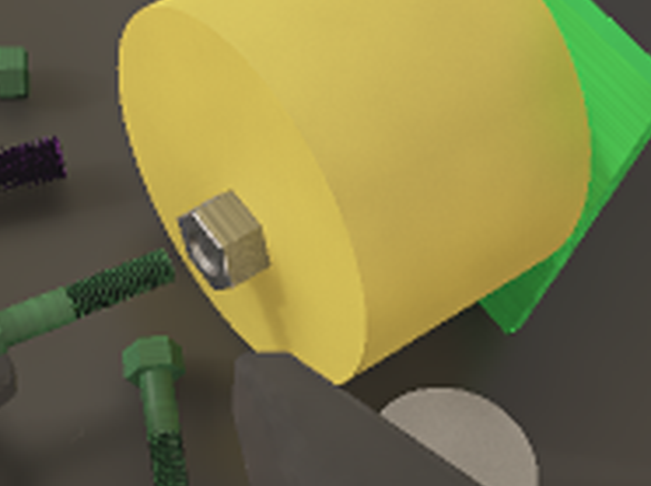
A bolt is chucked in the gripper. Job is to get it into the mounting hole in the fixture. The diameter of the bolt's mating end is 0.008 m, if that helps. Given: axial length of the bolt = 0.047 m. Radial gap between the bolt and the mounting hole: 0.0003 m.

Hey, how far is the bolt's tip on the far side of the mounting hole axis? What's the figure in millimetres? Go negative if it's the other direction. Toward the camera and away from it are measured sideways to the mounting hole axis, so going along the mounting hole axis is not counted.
2
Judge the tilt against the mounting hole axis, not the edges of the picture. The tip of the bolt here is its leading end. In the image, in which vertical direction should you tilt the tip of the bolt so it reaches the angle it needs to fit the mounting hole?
Up
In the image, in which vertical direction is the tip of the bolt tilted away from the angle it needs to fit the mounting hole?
Down
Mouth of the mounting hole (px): (203, 253)
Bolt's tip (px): (168, 264)
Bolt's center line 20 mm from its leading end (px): (82, 298)
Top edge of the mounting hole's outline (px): (193, 235)
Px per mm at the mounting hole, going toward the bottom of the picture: 4.7
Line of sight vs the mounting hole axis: 70°
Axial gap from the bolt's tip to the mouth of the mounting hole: 8 mm
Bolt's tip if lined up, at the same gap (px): (174, 269)
